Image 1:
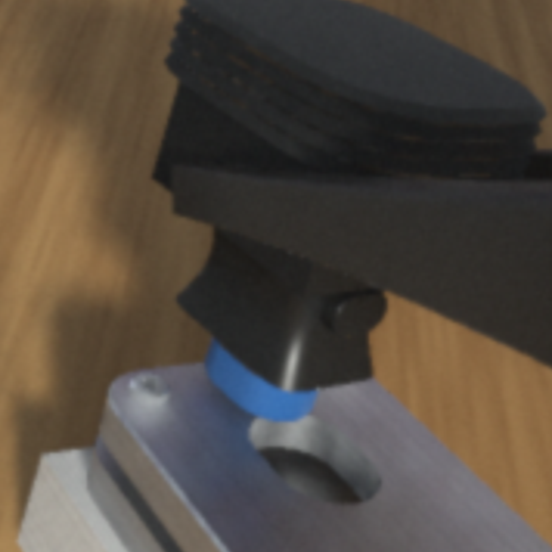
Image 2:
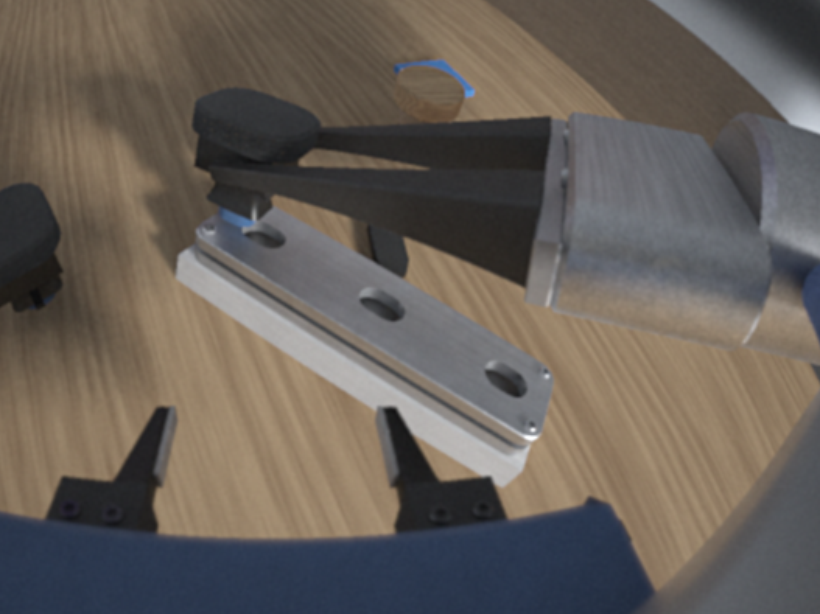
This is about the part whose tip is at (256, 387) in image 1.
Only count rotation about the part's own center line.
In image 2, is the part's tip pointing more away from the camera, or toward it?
away
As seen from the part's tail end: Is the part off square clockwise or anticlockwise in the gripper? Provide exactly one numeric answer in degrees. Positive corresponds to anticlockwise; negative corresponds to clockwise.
4
